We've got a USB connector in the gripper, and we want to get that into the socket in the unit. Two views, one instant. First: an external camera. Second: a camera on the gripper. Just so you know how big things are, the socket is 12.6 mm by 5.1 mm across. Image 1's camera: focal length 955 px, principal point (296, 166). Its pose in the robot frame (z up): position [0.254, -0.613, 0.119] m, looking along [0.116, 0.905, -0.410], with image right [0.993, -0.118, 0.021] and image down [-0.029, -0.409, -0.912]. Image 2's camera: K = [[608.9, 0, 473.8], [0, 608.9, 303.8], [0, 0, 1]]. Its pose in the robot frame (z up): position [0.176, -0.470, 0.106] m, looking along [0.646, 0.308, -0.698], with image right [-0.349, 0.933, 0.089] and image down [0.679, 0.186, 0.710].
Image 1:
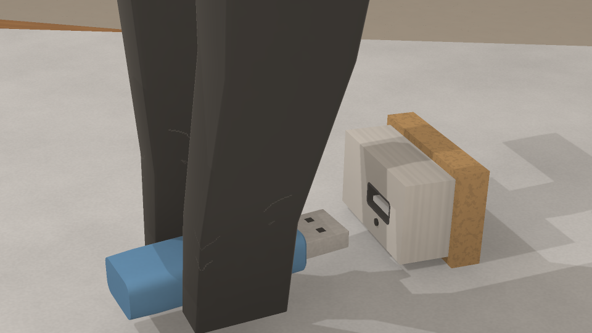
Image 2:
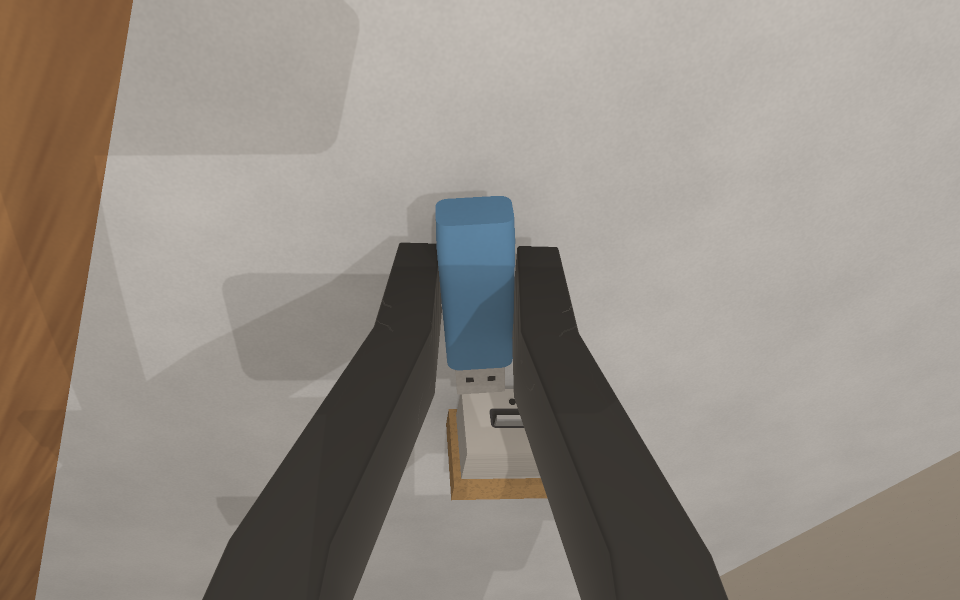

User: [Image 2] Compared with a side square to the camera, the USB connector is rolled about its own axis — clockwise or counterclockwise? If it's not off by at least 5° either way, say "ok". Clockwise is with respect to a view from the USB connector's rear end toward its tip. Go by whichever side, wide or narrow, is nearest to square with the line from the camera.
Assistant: ok

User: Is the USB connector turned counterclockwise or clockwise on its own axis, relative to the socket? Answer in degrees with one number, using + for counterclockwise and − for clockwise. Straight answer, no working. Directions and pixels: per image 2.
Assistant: -2

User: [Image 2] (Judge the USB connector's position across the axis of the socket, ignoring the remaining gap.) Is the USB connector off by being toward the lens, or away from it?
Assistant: Toward the lens, 6 mm.

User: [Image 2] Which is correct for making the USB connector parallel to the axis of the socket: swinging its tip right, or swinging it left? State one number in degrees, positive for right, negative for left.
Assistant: -9

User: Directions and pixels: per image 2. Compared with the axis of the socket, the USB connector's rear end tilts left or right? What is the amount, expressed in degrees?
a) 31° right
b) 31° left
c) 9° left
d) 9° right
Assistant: c

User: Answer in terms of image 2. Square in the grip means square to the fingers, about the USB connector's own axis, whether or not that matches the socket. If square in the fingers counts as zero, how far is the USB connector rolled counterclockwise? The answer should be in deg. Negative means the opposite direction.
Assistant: 5
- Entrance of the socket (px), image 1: (378, 203)
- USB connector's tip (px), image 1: (335, 227)
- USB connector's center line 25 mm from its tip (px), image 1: (240, 254)
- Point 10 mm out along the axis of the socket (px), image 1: (341, 208)
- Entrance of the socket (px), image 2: (514, 418)
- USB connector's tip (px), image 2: (480, 386)
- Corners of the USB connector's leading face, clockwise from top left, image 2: (456, 381), (503, 378), (505, 392), (457, 395)
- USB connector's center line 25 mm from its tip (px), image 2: (478, 316)
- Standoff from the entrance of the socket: 16 mm
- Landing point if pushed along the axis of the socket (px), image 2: (472, 423)
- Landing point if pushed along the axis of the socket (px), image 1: (399, 217)

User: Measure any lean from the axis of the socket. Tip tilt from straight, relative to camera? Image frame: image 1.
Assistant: 7° away from the camera.

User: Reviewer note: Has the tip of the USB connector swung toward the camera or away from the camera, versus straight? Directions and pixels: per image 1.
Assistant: The tip has swung 7° away from the camera.

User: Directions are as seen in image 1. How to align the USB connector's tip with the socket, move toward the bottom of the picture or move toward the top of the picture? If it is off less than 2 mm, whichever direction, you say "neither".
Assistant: Up

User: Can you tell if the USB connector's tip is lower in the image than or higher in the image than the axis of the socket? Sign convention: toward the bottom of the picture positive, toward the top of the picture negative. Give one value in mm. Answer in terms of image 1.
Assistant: 4
